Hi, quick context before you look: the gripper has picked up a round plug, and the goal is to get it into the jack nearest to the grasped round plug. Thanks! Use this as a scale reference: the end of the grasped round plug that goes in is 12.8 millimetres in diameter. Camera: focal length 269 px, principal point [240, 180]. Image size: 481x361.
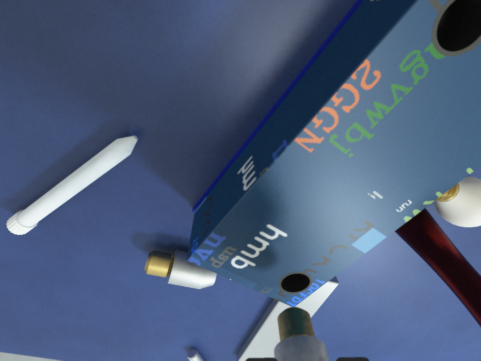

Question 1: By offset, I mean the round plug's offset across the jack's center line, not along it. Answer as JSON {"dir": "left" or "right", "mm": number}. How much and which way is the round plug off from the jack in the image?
{"dir": "left", "mm": 4.0}

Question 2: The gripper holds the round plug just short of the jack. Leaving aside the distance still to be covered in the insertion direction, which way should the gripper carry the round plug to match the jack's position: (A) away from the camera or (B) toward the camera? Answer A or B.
A

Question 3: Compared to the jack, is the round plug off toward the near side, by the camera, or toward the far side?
Toward the near side, 2.9 mm.

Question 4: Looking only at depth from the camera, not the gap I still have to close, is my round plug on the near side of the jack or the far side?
It's on the near side.

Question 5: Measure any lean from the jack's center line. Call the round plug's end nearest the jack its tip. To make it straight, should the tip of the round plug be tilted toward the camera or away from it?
The tip should be tilted 3.5° toward the camera.

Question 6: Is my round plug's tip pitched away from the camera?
Yes.
